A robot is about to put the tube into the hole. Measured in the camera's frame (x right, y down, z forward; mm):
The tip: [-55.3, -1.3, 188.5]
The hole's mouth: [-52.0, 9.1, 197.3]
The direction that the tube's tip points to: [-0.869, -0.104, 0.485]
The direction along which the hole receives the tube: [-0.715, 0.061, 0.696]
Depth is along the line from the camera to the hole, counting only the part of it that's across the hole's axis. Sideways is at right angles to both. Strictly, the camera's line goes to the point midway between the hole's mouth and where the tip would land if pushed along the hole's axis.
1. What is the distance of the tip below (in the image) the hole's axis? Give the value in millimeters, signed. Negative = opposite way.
-10.7
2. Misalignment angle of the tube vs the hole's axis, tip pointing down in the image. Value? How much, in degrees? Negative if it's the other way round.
-10
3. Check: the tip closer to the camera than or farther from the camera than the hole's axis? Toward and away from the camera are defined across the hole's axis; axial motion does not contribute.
Closer
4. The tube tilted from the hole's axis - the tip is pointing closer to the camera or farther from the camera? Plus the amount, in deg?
15° closer
